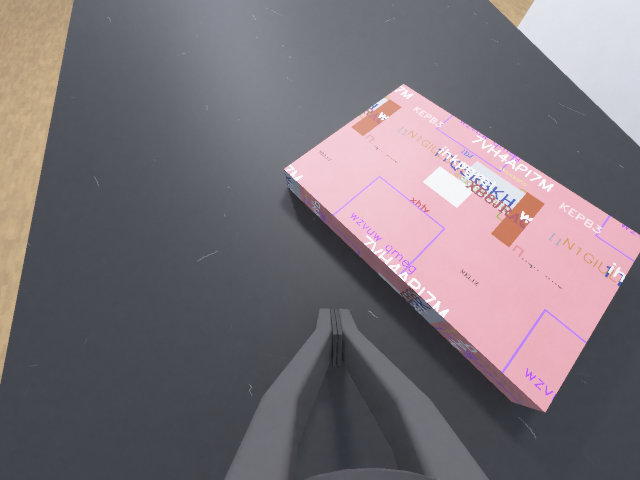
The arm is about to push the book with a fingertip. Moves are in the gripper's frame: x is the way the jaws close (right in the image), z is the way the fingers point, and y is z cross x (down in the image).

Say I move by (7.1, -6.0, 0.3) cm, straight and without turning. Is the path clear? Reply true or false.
false

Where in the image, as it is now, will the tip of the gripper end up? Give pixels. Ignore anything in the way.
(448, 231)

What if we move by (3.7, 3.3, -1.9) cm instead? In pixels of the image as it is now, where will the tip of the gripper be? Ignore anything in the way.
(397, 393)
